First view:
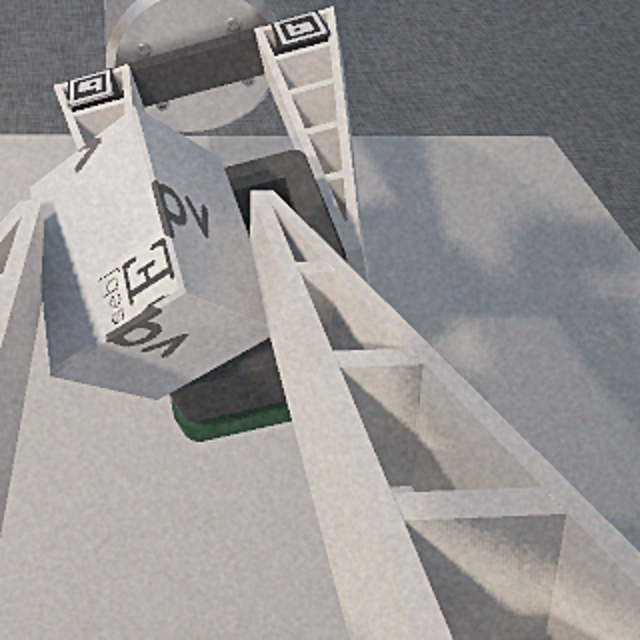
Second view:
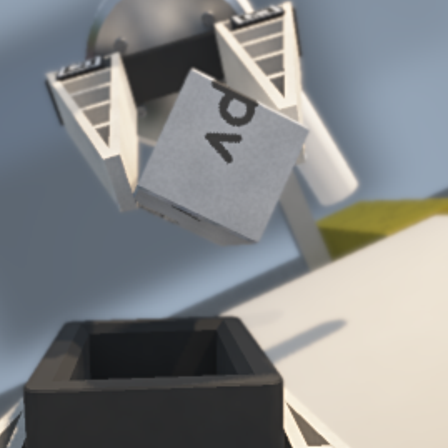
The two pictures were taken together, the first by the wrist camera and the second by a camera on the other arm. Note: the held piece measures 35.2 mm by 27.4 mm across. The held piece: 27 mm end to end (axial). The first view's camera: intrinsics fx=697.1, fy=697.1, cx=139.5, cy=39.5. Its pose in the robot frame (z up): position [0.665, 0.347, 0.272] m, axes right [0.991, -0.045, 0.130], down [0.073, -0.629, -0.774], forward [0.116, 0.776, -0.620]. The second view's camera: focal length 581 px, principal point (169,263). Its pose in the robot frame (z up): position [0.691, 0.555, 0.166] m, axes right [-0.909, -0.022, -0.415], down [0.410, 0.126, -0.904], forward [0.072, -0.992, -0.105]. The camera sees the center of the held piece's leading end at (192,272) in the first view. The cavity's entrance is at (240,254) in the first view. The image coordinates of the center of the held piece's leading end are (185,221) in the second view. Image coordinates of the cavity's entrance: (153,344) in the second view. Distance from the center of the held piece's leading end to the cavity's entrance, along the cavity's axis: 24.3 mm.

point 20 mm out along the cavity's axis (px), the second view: (150,248)

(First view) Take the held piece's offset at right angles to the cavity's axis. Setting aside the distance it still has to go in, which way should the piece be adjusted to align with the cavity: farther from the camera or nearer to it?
Farther

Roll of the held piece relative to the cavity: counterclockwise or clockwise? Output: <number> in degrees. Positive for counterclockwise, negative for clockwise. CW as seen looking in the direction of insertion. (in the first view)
3

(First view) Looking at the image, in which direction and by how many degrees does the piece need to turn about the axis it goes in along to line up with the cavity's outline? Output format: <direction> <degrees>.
clockwise 3
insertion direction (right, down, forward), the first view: [0.27, 0.74, 0.62]
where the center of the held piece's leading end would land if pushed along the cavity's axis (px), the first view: (218,335)
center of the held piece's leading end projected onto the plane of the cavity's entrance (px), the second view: (187,324)

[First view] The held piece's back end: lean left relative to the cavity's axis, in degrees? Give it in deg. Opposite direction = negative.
27

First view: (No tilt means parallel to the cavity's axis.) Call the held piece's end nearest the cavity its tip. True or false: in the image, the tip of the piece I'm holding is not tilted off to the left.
True

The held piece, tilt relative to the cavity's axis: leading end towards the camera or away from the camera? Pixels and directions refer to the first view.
away
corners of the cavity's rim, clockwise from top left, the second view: (88,325), (216,321), (241,370), (65,377)
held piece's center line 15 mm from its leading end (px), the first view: (140,250)

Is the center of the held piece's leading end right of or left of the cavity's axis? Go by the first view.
left

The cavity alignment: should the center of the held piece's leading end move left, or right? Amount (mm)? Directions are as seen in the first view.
10.4 mm right

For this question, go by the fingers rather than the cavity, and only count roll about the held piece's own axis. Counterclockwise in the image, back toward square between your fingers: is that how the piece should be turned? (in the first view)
No

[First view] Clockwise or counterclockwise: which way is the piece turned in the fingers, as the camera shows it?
counterclockwise
